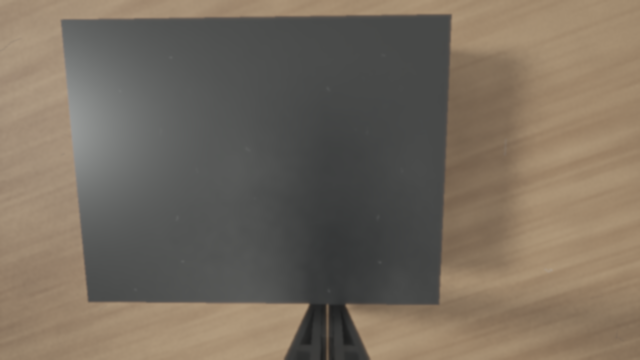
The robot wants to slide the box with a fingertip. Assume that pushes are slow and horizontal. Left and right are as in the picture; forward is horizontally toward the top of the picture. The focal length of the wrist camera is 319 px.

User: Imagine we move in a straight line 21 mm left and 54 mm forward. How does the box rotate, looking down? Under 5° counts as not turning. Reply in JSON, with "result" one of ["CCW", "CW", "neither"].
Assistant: {"result": "neither"}

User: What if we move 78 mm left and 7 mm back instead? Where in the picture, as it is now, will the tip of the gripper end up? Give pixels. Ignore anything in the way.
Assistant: [98, 326]

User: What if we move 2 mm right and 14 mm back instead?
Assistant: [334, 349]
